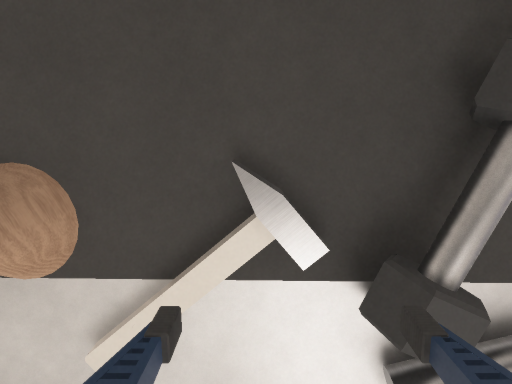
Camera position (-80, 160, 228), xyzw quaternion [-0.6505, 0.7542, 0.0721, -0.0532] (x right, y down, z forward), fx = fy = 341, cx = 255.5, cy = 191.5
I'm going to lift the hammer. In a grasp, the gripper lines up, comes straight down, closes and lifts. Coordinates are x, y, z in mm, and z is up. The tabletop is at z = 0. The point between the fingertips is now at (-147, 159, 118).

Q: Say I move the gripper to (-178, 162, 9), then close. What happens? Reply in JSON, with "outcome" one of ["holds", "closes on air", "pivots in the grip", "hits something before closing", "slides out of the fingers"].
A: {"outcome": "hits something before closing"}

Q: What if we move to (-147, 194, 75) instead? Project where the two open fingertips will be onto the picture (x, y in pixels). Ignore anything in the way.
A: (131, 280) and (291, 279)

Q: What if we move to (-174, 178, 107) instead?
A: (153, 373) and (345, 373)
